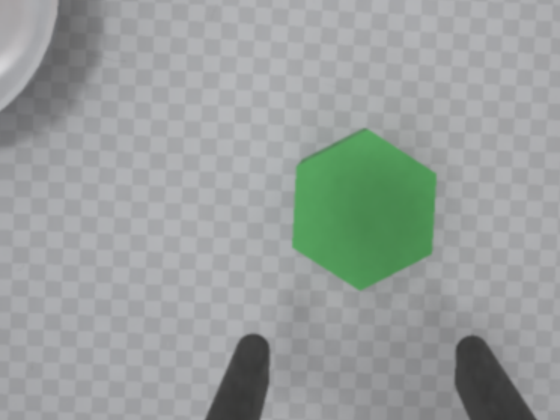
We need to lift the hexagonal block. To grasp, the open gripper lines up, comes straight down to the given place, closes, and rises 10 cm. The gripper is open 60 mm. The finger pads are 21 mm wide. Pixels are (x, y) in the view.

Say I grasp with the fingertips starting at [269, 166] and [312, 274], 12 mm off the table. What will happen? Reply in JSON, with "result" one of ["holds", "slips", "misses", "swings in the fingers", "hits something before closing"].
{"result": "slips"}
